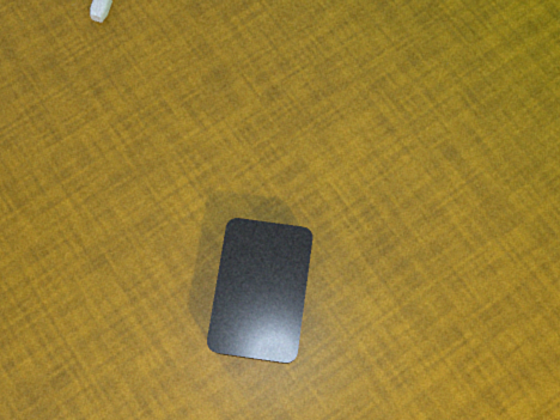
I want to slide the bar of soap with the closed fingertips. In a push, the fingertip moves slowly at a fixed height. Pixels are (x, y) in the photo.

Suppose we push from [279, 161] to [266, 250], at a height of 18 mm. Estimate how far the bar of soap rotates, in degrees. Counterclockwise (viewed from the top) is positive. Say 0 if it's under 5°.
0
